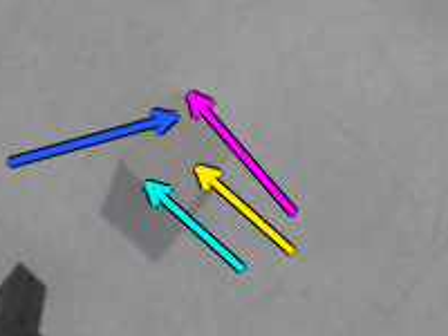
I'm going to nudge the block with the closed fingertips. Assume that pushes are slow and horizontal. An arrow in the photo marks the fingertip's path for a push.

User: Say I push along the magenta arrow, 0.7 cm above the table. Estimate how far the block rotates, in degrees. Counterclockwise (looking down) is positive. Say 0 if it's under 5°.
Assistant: 56
